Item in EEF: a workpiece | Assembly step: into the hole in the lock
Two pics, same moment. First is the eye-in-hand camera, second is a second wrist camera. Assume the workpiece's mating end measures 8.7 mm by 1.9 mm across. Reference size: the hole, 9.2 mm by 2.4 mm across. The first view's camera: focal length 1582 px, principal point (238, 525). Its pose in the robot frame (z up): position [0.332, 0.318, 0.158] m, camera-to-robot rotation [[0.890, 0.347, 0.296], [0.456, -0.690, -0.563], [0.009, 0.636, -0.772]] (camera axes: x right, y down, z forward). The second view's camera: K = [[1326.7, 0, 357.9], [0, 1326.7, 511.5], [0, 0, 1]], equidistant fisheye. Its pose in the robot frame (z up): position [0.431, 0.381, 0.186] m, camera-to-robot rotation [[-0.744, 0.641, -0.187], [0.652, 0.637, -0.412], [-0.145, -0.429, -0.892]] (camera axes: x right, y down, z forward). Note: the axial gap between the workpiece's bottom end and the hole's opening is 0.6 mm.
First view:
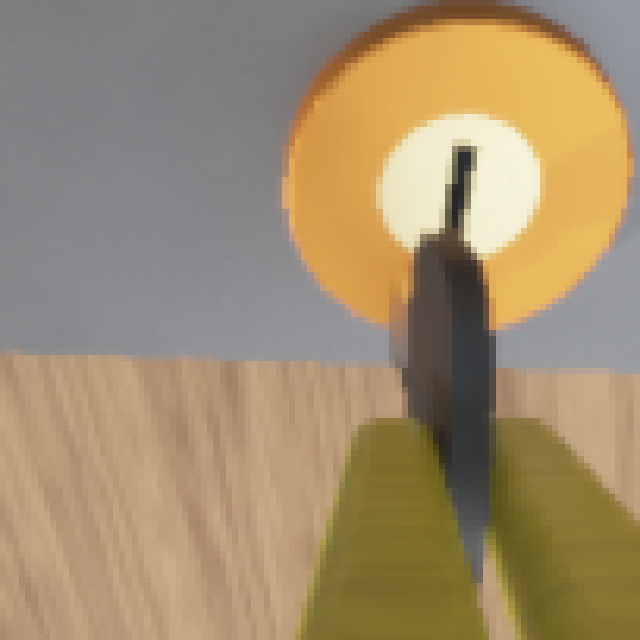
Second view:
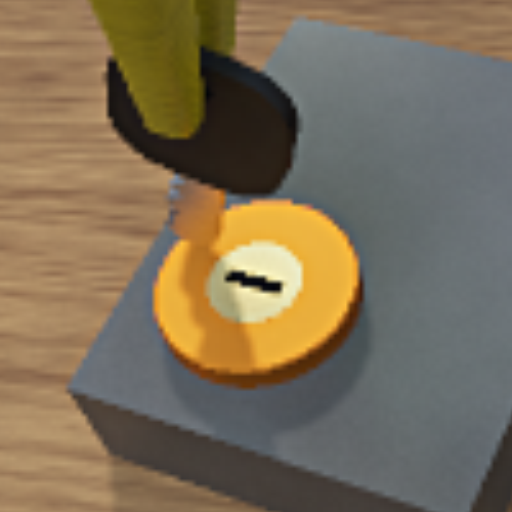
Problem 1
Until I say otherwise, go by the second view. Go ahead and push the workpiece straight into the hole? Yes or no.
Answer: No. Swing the workpiece's tail end 13° left and 12° to the far side, pivoting on its tip. Turn it 2° clockwise, as seen from its tail end. Shift the workpiece 0.0064 m right and 0.0121 m to the near side. Then push it straight in.
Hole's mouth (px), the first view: (459, 190)
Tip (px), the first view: (398, 314)
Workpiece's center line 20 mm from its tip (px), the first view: (424, 373)
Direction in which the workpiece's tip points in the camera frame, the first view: [-0.01, -0.37, 0.93]
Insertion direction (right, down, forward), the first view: [-0.01, -0.64, 0.77]
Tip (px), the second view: (192, 238)
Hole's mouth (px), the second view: (254, 282)
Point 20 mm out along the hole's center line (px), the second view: (224, 200)
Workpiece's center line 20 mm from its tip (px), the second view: (196, 168)
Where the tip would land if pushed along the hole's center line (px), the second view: (193, 240)
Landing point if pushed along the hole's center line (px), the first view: (398, 311)
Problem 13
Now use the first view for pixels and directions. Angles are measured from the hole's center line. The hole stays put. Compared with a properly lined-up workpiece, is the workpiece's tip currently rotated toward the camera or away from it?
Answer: The tip is rotated 17° away from the camera.
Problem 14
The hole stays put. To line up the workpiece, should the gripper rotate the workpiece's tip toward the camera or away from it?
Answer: Rotate the tip 17° toward the camera.
